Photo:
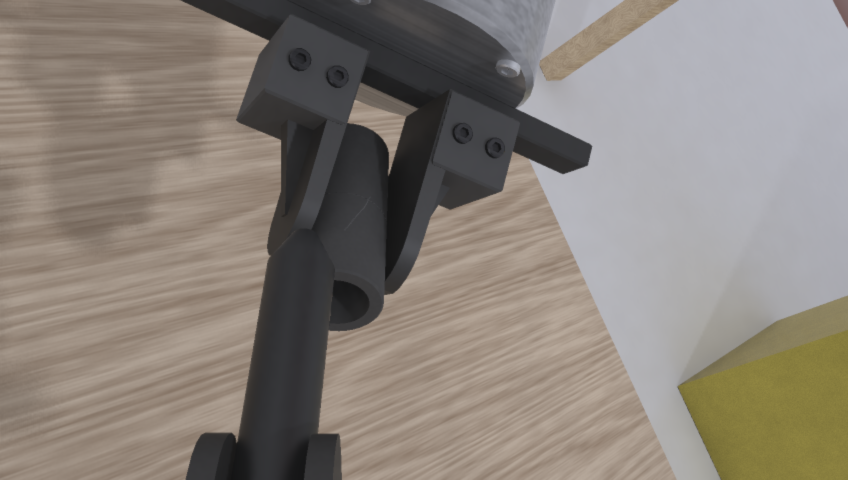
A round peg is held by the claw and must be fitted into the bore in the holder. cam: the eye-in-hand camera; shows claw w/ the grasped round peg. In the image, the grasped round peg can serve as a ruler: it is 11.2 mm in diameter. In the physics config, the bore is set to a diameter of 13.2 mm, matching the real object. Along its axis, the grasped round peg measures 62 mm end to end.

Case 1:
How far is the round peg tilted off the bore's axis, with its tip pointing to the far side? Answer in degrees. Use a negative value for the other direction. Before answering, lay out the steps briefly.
If it were straight, the round peg would be seen about 46° from end-on
It's seen about 51° from end-on
Its rear end leans 51 - 46 = 5° to the far side, so its tip points to the near side
So: -5
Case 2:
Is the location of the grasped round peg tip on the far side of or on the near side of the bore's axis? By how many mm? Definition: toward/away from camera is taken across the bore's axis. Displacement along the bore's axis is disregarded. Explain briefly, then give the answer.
Tip at (305, 236), bore at (335, 302)
Gap along the axis ≈ 5.4 mm
Pushed straight in, it lands at (308, 214)
Its miss has a component of 84.6 px to the near side
Scale that way ≈ 3.65 px/mm
Offset = 84.6 / 3.65 = 23.2 mm
So: near side, 23.2 mm
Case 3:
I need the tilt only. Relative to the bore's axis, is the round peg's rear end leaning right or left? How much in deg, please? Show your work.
Tip at (305, 236)
30 mm back along its center line: (284, 393)
If it were straight, that would be at (286, 384)
The difference has a component of 1.8 px left
At about 6.89 px/mm, that's 1.8 / 6.89 = 0.3 mm
Its rear end leans asin(0.3 / 30) = 1° that way, so its tip points right
So: left, 1°
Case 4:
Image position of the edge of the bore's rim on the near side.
(338, 280)
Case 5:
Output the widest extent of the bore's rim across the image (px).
68 px
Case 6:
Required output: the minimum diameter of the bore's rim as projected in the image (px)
43 px
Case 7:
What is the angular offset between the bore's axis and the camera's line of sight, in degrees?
50°
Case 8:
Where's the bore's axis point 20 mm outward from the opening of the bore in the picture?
(327, 389)
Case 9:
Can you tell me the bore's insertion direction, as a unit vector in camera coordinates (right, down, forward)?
[0.00, -0.72, 0.69]
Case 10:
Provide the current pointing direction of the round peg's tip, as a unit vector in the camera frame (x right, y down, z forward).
[0.02, -0.77, 0.64]
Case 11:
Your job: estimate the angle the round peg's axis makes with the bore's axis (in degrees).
5°
